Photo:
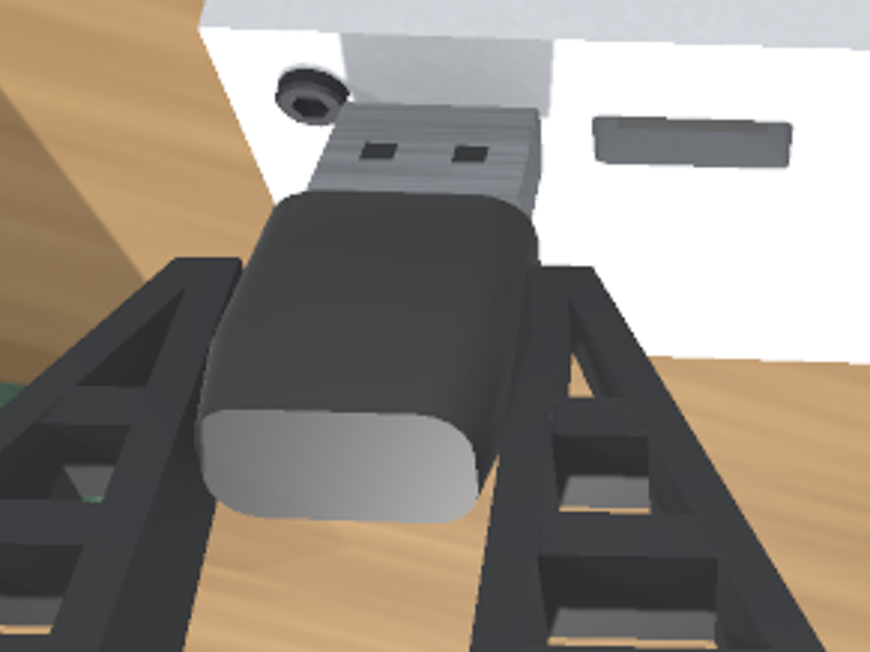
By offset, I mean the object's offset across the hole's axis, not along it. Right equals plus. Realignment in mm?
15.4 mm

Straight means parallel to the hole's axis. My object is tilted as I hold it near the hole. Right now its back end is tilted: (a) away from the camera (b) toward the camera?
b

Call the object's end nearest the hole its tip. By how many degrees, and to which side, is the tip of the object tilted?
2.9° to the right

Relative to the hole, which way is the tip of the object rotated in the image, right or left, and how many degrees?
Right, 2.9 degrees

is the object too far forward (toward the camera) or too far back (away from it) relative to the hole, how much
too far forward, 0.7 mm
